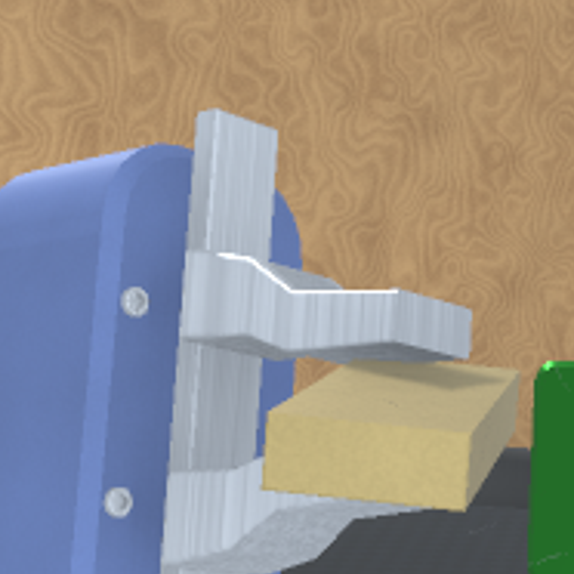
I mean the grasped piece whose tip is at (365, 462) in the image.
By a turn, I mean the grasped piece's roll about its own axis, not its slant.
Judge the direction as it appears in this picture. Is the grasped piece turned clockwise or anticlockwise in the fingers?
clockwise
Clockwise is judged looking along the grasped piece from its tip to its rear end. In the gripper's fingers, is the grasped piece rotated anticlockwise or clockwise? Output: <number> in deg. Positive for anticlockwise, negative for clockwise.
-4
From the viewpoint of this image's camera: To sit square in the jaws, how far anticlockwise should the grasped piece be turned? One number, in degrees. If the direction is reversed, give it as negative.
4
